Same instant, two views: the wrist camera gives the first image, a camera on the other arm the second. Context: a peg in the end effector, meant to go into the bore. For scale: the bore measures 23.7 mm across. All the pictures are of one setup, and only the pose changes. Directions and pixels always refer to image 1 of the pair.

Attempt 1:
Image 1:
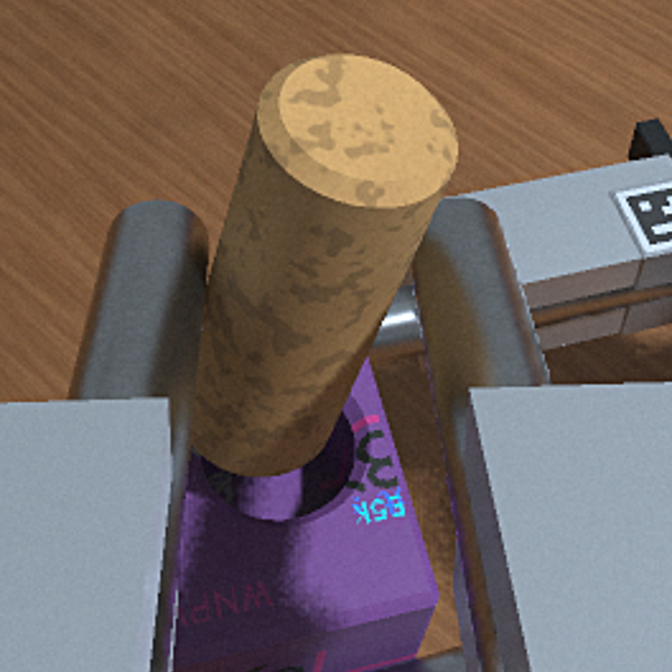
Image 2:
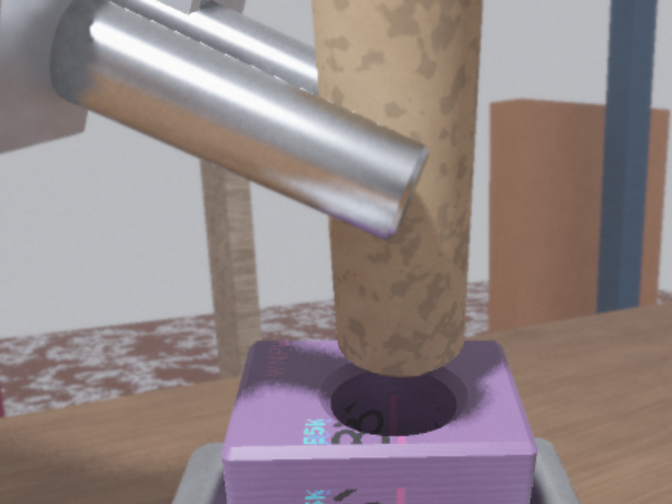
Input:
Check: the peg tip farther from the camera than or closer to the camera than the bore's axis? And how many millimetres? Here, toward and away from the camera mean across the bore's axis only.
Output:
0 mm
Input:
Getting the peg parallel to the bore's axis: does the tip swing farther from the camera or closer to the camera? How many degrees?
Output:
0 degrees
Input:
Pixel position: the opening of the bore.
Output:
[279, 440]
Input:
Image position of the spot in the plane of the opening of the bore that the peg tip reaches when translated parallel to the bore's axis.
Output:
[250, 437]

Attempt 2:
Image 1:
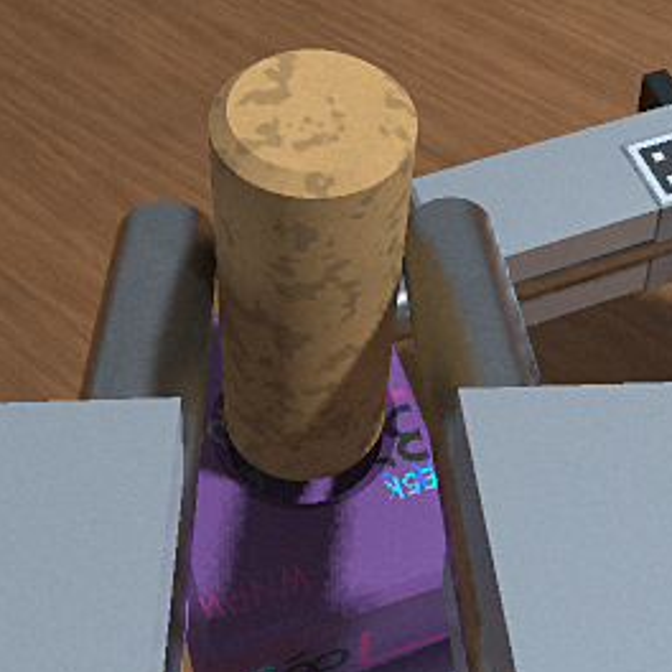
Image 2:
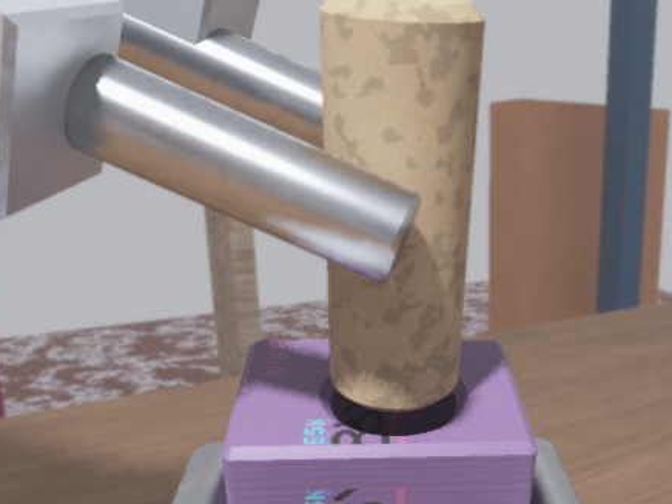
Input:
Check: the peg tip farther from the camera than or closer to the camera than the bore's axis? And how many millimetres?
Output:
0 mm
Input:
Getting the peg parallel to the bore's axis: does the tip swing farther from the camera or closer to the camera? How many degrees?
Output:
0 degrees
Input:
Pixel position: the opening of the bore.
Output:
[304, 422]
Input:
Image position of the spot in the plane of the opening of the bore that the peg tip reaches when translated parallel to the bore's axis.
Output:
[304, 422]

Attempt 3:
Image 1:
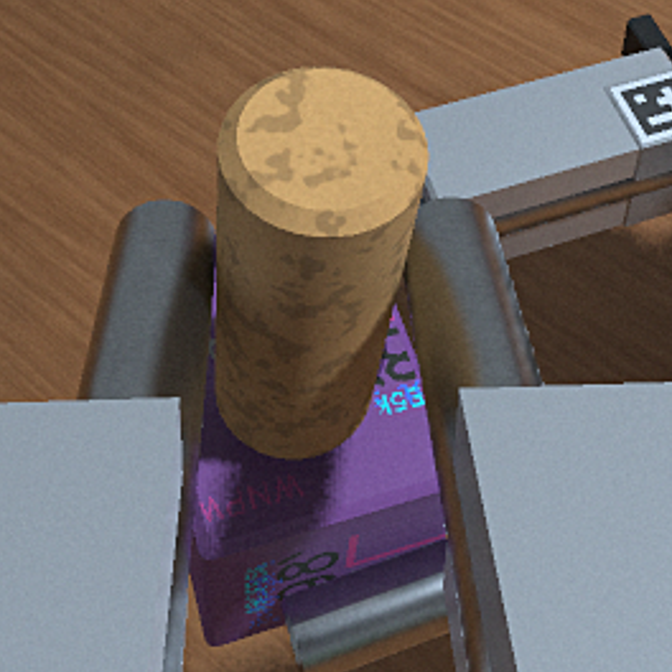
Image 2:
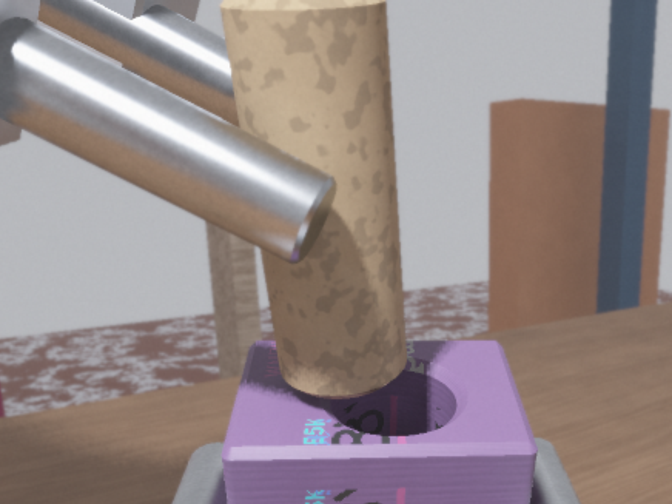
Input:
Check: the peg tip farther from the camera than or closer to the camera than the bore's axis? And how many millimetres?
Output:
Closer, 10 mm
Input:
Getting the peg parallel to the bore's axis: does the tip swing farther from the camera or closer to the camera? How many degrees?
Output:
Closer, 4 degrees
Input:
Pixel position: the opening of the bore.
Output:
[299, 343]
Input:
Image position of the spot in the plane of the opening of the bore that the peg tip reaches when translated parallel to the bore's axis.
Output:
[293, 398]

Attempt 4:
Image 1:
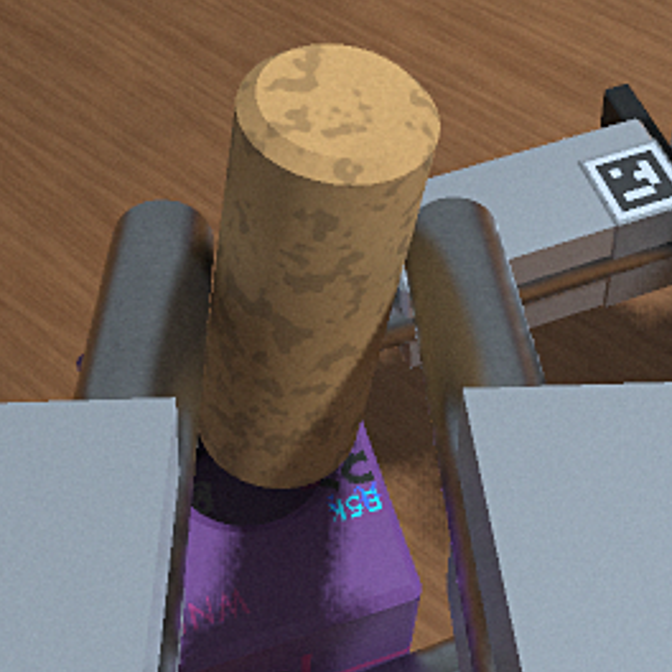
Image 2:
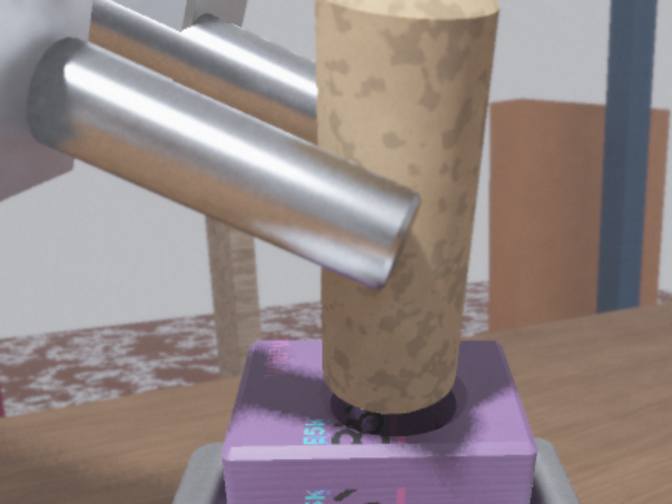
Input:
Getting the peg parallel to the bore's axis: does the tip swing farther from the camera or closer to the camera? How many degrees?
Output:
Farther, 3 degrees
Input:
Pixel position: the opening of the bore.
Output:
[249, 444]
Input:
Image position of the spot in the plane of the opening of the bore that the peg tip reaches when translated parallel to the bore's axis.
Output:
[277, 443]
